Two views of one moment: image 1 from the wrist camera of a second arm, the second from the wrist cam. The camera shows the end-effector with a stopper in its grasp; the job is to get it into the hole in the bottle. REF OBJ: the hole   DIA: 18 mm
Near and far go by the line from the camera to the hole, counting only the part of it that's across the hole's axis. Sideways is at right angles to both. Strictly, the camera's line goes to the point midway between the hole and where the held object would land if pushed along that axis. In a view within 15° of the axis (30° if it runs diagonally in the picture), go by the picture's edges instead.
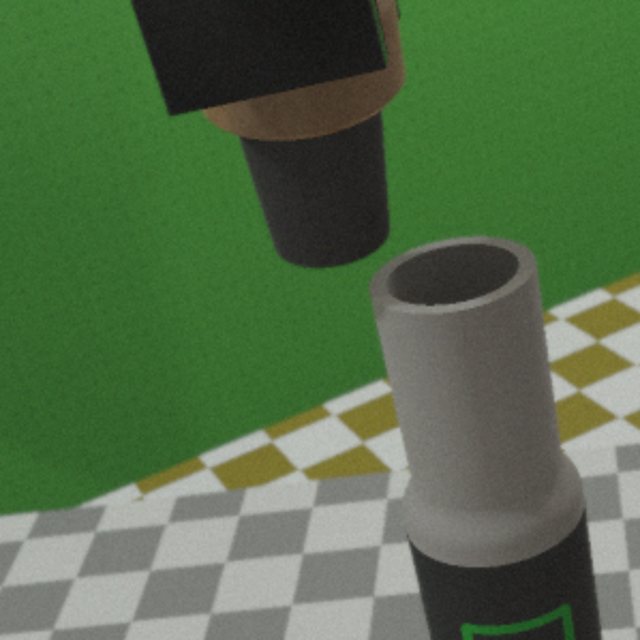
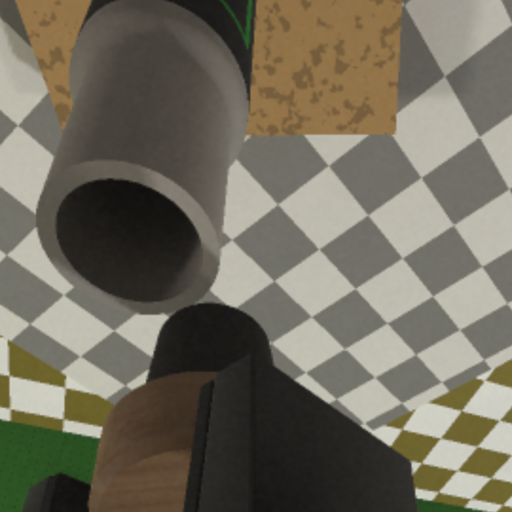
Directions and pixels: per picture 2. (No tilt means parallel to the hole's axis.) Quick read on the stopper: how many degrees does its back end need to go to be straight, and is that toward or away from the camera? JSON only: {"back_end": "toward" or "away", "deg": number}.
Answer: {"back_end": "away", "deg": 8.1}
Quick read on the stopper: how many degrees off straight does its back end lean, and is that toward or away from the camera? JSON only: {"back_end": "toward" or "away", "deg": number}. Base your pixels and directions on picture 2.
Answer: {"back_end": "toward", "deg": 8.1}
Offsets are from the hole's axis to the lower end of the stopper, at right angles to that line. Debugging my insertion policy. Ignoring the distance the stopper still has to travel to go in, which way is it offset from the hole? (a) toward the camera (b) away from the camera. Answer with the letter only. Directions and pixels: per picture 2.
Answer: b
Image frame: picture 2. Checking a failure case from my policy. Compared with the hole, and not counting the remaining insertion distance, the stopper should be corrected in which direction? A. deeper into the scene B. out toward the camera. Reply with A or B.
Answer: B
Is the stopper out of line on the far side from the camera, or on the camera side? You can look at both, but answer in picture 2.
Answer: On the far side from the camera, 7.8 mm.
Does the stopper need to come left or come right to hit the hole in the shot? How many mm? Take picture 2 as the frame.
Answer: Left, 12.3 mm
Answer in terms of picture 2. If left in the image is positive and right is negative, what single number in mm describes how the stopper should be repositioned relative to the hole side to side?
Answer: +12.3 mm
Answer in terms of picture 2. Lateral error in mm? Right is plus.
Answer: 12.3 mm
